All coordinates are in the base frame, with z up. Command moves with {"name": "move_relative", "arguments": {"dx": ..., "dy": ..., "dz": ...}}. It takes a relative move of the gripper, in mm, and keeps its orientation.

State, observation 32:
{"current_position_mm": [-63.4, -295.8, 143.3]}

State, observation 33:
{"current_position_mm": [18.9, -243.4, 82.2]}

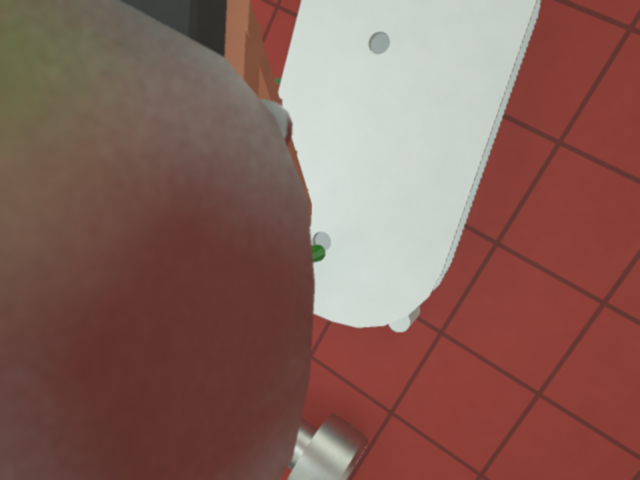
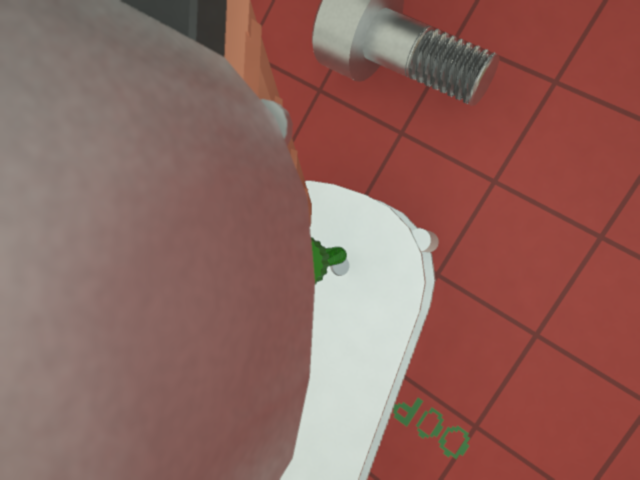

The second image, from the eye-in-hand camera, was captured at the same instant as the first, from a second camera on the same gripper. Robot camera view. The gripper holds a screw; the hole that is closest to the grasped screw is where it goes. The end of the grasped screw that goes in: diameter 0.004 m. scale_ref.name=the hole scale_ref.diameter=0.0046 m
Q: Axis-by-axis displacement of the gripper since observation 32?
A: [82.3, 52.4, -61.1]
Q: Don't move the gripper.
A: {"name": "move_relative", "arguments": {"dx": 0.0, "dy": 0.0, "dz": 0.0}}
